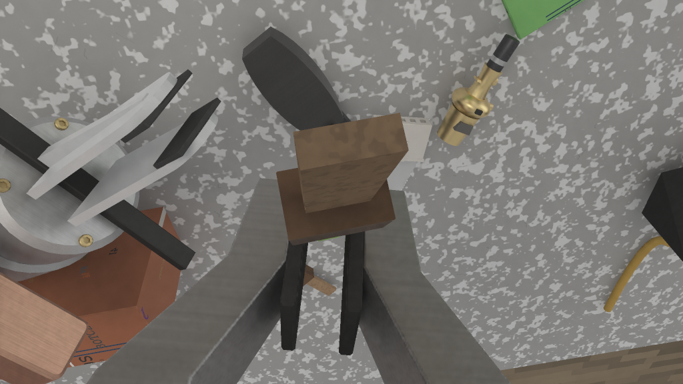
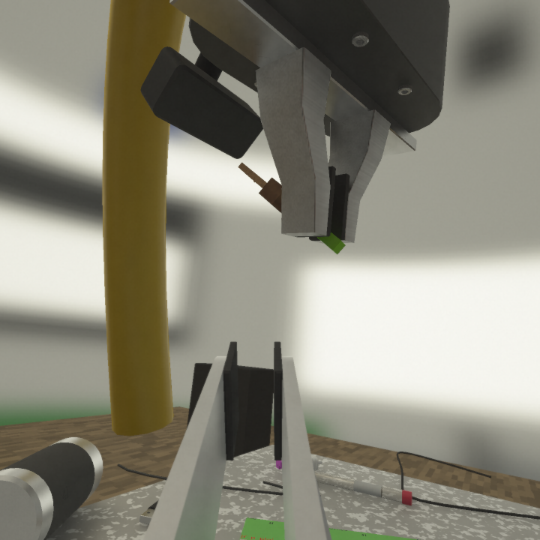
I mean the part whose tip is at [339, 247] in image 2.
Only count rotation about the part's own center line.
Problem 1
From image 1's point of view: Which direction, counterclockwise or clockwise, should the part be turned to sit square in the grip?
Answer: Clockwise
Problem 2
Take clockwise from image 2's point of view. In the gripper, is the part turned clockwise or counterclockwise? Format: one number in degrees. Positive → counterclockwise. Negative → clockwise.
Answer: -16
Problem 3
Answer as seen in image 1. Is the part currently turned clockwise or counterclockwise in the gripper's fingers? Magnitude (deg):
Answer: 16 degrees counterclockwise
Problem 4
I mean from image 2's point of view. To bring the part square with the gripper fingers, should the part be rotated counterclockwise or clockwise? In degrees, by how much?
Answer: 16 degrees counterclockwise
